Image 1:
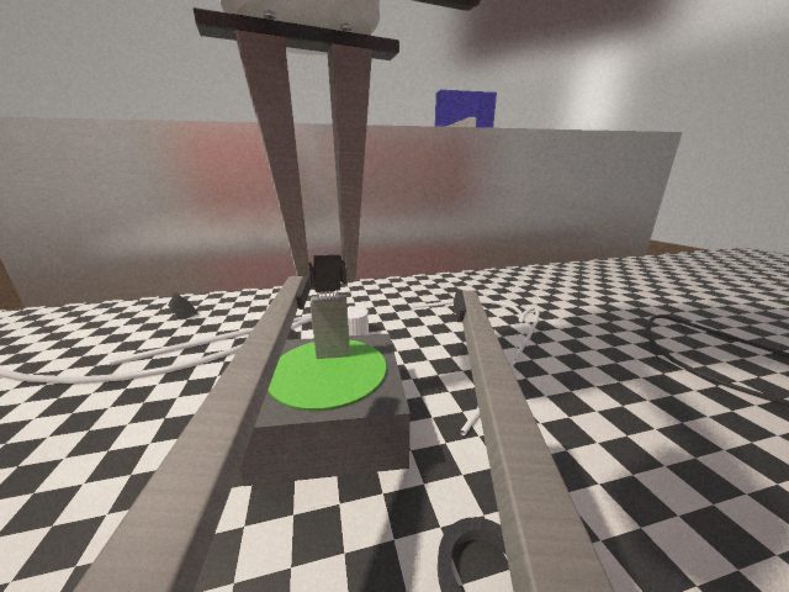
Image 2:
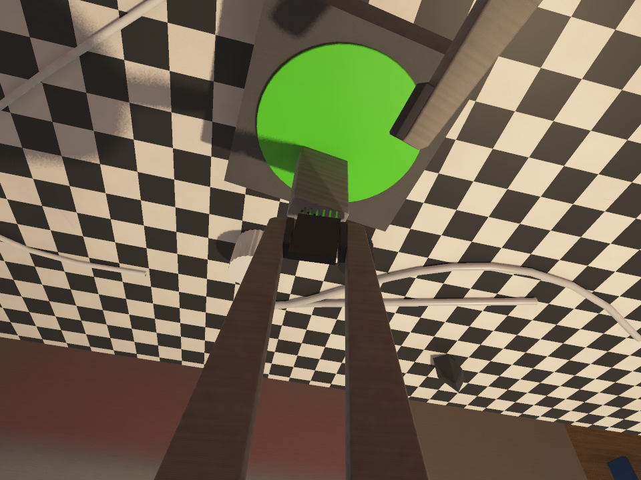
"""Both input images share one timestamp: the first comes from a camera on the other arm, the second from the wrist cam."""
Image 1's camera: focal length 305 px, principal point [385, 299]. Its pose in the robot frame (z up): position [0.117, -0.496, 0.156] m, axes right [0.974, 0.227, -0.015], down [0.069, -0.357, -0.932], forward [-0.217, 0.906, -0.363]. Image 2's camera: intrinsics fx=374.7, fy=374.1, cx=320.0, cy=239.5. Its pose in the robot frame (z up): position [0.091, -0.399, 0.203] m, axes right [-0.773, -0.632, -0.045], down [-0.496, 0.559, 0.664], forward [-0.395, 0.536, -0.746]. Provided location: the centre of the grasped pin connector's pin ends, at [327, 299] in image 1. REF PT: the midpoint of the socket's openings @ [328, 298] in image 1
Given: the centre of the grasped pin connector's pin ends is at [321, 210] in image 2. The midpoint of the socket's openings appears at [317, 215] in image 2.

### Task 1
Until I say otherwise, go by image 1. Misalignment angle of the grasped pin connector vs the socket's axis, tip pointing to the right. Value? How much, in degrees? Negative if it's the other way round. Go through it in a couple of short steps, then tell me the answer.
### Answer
Tip at [327, 299]
20 mm back along its center line: [327, 269]
If it were straight, that would be at [325, 269]
The difference has a component of 2.5 px to the right
At about 1.64 px/mm, that's 2.5 / 1.64 = 1.5 mm
Its tail end leans asin(1.5 / 20) = 4° that way, so its tip points to the left
So: -4
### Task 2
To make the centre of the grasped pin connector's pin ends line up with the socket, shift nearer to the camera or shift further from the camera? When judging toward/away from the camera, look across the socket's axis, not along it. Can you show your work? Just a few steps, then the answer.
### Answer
Image 1: tip at [327, 299], socket at [328, 298]
Image 2: tip at [321, 210], socket at [317, 215]
Let g be the gap along the axis, d the offset away from image 1's camera, and s the offset to the right in image 1
s ≈ -0.6 mm
In image 1 it looks -0.7 mm out along the axis: 0.94 g + 0.35 d = -0.7
In image 2 it looks -2.4 mm out along the axis: 0.62 g + 0.77 d - 0.14 s = -2.4
Solving: g = 0.7 mm, d = -3.8 mm
So: Further
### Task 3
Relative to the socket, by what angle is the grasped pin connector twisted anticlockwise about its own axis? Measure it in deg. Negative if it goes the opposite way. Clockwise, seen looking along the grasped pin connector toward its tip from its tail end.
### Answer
16
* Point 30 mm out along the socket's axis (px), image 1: [324, 253]
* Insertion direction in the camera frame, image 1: [0.01, 0.93, 0.36]
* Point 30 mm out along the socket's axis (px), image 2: [313, 269]
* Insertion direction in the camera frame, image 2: [0.05, -0.66, 0.75]
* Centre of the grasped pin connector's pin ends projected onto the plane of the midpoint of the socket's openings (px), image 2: [321, 209]
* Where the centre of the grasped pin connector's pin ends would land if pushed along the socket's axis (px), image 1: [327, 300]
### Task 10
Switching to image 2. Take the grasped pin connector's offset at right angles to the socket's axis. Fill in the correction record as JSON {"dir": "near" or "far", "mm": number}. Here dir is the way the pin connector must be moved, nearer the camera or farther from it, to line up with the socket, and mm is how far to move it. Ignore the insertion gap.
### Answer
{"dir": "far", "mm": 3.5}
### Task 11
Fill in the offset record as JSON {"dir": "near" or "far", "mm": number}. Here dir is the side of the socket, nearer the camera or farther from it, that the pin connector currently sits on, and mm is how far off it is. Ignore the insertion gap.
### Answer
{"dir": "near", "mm": 3.5}
